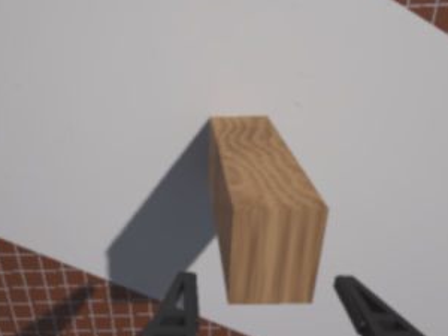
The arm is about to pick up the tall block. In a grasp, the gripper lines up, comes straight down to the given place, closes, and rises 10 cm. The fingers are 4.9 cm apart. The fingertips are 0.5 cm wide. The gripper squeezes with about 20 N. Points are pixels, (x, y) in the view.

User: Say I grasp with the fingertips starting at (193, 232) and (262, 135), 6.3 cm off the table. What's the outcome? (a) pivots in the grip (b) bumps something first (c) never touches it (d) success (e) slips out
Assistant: e
